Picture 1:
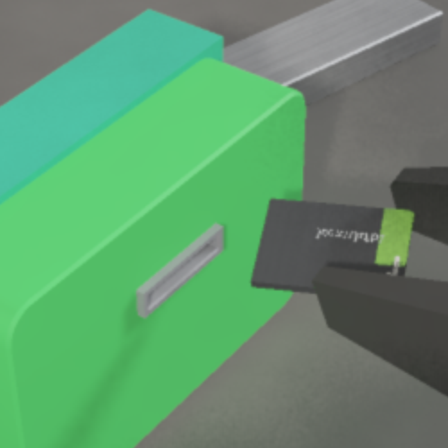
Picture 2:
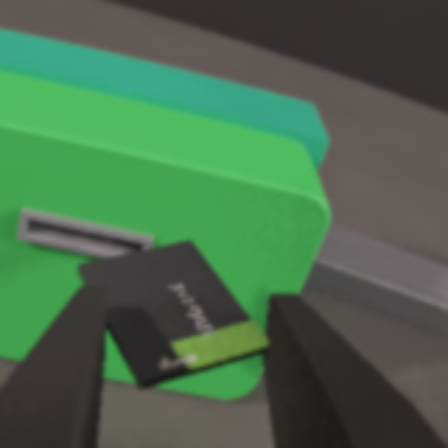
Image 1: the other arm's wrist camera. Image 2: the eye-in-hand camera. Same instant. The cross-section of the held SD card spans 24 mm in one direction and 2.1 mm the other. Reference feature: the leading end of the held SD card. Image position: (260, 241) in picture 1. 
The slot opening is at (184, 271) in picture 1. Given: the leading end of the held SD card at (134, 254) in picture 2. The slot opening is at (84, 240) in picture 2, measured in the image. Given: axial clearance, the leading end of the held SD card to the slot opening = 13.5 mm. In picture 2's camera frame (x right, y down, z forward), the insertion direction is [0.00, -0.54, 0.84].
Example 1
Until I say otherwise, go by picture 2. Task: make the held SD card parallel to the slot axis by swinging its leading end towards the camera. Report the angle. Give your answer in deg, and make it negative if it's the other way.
-1
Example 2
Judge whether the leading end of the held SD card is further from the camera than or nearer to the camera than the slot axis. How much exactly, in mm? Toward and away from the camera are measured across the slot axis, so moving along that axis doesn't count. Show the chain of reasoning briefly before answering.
Picture 2: leading end at (134, 254), slot at (84, 240)
Picture 1: leading end at (260, 241), slot at (184, 271)
Let g be the gap along the axis, d the offset away from picture 2's camera, and s the offset to the right in picture 2
s ≈ 10.6 mm
In picture 2 it looks 1.2 mm out along the axis: 0.57 g + 0.82 d - 0.05 s = 1.2
In picture 1 it looks 12.1 mm out along the axis: 0.88 g + 0.38 d + 0.29 s = 12.1
Solving: g = 13.4 mm, d = -7.2 mm
Answer: 7.2 mm nearer
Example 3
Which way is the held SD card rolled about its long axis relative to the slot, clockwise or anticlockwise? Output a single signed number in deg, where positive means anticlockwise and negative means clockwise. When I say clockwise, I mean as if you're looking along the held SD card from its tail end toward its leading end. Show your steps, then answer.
Across its leading end, its midline runs from (76, 268) to (190, 242)
Matched to the slot, that would run from (77, 257) to (188, 252)
So it's rolled about 12° anticlockwise
Answer: 12
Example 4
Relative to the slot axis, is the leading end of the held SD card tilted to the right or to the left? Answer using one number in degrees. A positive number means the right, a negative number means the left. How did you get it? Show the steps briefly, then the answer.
Leading end at (134, 254)
30 mm back along its center line: (202, 359)
If it were straight, that would be at (128, 361)
The difference has a component of 74.9 px to the right
At about 6.07 px/mm, that's 74.9 / 6.07 = 12.3 mm
Its tail end leans asin(12.3 / 30) = 24° that way, so its leading end points to the left
Answer: -24
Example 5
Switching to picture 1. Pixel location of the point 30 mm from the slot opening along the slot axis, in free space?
(297, 324)
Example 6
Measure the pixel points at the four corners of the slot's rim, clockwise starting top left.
(148, 295), (218, 236), (218, 248), (149, 308)
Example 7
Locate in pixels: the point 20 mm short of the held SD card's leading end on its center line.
(351, 250)
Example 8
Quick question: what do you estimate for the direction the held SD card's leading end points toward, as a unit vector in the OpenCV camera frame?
[-0.98, -0.10, 0.18]
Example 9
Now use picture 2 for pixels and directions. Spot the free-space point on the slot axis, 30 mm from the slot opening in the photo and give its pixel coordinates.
(69, 332)
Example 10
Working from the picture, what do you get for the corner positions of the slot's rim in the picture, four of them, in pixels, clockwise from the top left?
(27, 220), (143, 245), (140, 258), (25, 234)
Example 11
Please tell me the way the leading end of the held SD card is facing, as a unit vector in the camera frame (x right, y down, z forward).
[-0.41, -0.55, 0.73]
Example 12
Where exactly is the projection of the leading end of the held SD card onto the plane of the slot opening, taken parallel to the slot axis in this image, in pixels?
(137, 217)
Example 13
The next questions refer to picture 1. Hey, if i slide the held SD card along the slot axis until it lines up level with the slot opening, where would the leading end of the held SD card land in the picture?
(210, 219)
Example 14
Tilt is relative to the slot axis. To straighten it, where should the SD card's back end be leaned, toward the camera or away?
It should be leaned toward the camera.
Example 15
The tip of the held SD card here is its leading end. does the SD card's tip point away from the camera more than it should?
no
